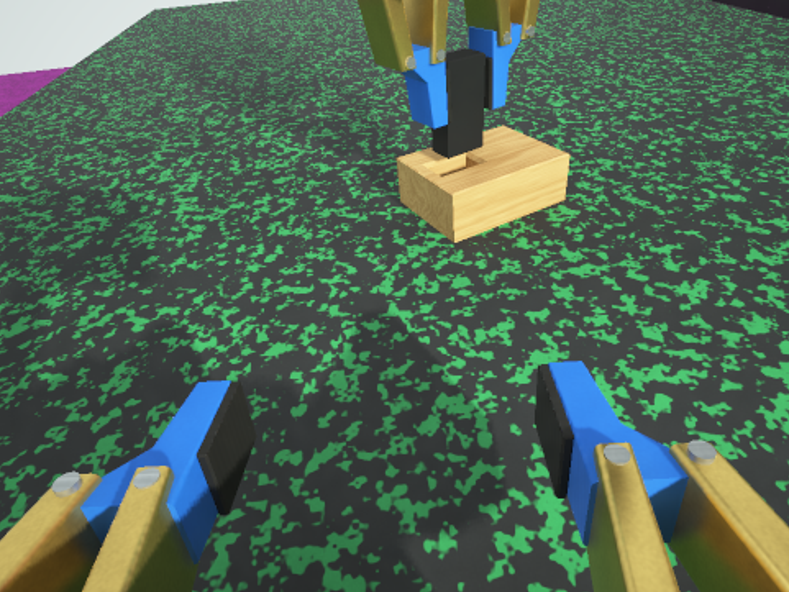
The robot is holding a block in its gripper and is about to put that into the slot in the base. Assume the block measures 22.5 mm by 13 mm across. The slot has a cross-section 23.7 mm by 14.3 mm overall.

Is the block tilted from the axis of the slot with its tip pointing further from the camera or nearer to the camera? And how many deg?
1° further
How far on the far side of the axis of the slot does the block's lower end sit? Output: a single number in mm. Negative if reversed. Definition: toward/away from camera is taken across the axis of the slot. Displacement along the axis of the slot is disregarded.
6.5
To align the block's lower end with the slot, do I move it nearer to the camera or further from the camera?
Nearer
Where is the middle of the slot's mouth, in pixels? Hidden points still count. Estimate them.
[454, 163]
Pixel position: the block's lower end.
[457, 149]
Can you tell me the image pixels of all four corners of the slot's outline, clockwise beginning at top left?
[427, 164], [465, 152], [482, 161], [442, 174]
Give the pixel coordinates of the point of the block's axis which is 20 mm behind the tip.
[457, 110]
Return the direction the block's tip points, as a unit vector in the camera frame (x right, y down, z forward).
[0.05, 0.78, 0.62]
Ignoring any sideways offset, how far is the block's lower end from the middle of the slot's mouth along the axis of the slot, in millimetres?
4.4 mm
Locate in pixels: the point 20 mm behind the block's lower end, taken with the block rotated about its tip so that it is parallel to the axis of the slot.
[456, 110]
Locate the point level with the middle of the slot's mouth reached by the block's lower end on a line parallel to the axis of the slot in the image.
[458, 157]
